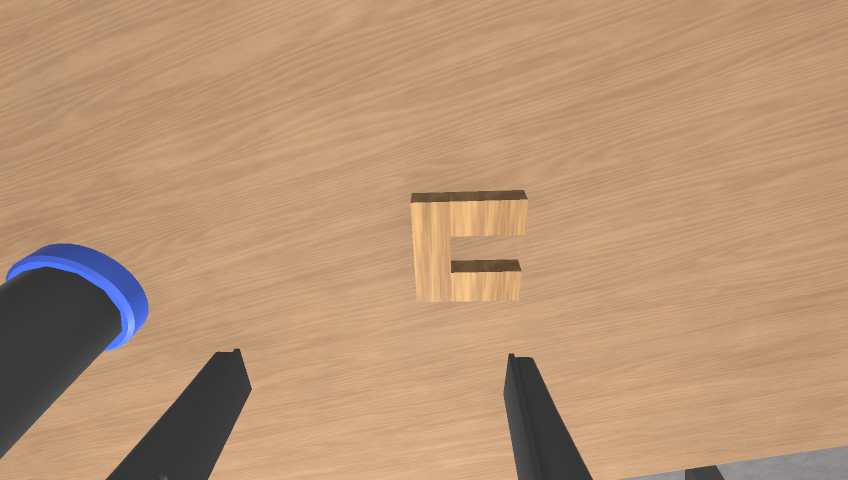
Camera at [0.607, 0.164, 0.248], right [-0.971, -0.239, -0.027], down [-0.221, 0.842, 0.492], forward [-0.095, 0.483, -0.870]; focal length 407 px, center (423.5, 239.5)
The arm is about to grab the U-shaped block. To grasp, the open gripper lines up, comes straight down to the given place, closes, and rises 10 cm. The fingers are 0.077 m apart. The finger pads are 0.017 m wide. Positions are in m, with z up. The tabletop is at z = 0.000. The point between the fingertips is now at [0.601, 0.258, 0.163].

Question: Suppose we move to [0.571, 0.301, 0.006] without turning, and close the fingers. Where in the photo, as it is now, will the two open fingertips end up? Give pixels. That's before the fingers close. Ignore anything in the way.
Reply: [380, 246] and [492, 247]

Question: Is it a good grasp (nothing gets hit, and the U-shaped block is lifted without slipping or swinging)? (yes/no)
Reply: yes
